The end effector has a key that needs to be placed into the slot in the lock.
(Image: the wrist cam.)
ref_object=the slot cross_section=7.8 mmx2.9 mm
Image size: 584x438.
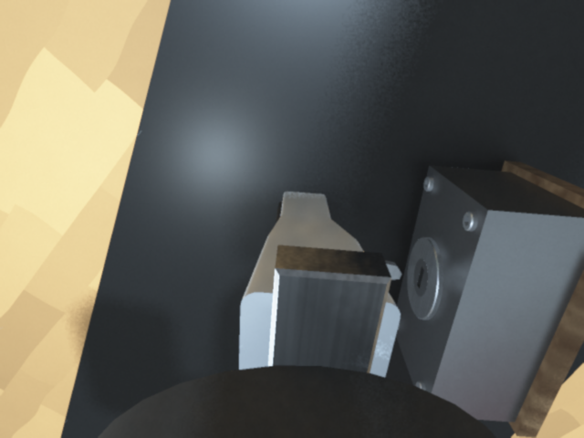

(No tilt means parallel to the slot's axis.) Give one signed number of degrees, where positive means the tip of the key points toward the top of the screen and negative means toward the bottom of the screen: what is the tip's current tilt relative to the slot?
-7

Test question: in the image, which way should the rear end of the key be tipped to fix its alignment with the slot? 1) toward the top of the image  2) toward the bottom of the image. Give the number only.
2

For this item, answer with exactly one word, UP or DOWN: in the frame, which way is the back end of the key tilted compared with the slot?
UP

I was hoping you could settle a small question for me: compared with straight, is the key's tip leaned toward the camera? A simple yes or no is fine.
No

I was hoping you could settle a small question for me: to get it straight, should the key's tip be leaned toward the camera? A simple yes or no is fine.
Yes
